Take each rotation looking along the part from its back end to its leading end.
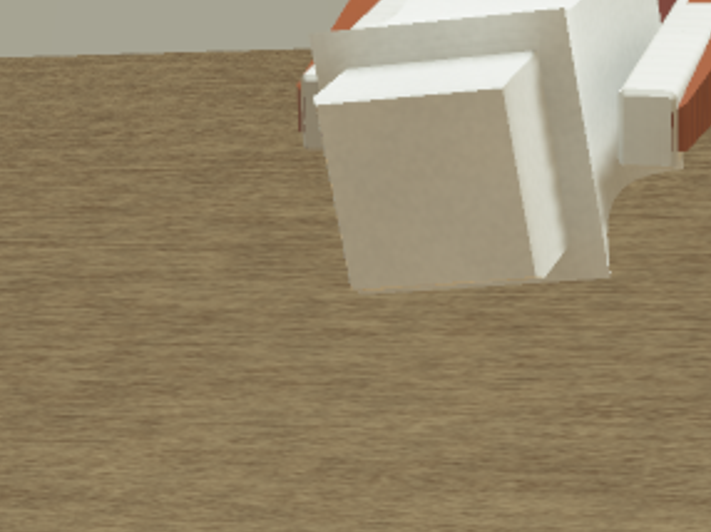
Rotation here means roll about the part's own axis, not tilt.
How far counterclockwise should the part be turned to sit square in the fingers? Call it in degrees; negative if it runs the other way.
9

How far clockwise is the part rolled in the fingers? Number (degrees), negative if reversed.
9

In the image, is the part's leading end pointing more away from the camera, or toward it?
Toward
